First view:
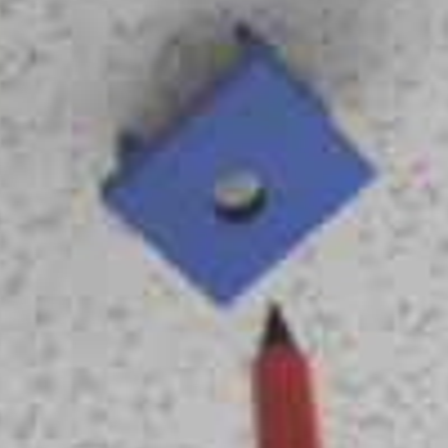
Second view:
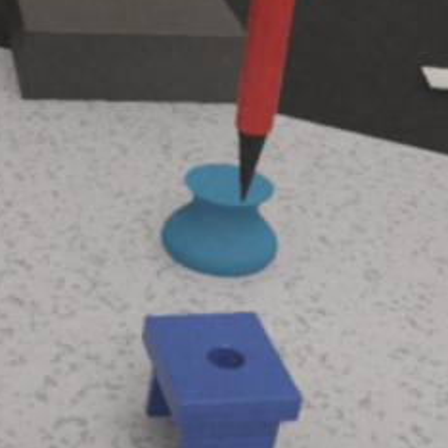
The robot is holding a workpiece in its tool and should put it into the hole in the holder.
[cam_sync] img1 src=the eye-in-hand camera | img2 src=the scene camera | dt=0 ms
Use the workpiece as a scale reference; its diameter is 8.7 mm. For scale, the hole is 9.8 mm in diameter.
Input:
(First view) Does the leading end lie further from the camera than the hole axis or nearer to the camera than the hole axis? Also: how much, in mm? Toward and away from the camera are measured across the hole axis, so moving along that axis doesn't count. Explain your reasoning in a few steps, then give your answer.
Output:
The first view: leading end at [273, 301], hole at [239, 199]
The second view: leading end at [242, 201], hole at [225, 357]
Let g be the gap along the axis, d the offset away from the first view's camera, and s the offset to the right in the first view
s ≈ 0.8 mm
In the first view it looks 16.2 mm out along the axis: 0.44 g + 0.9 d = 16.2
In the second view it looks 36.6 mm out along the axis: 0.82 g - 0.05 d + 0.57 s = 36.6
Solving: g = 43.9 mm, d = -3.4 mm
=> 3.4 mm nearer
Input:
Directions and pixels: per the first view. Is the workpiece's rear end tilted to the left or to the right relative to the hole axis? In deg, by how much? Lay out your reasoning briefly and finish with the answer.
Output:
Leading end at [273, 301]
30 mm back along its center line: [284, 409]
If it were straight, that would be at [304, 409]
The difference has a component of 19.5 px to the left
At about 7.46 px/mm, that's 19.5 / 7.46 = 2.6 mm
Its rear end leans asin(2.6 / 30) = 5° that way, so its leading end points to the right
=> 5 degrees left
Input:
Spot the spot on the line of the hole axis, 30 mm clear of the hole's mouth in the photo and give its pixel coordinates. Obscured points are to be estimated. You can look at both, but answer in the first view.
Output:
[261, 278]
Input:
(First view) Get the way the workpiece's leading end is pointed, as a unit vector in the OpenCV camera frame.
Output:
[-0.08, -0.53, 0.85]
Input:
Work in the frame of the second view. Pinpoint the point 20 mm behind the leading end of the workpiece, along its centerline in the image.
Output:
[253, 125]
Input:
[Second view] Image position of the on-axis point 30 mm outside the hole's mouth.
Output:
[245, 256]
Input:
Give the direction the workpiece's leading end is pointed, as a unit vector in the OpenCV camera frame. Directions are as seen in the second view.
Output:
[-0.02, 0.77, 0.64]
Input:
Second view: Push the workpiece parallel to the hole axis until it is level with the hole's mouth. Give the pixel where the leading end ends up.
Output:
[214, 352]
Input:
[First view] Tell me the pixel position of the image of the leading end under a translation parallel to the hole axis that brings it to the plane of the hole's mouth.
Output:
[238, 181]
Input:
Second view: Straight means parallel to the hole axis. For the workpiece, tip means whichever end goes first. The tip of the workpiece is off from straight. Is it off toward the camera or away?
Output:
away
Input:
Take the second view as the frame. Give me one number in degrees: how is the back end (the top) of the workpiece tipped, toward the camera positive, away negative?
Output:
+5°
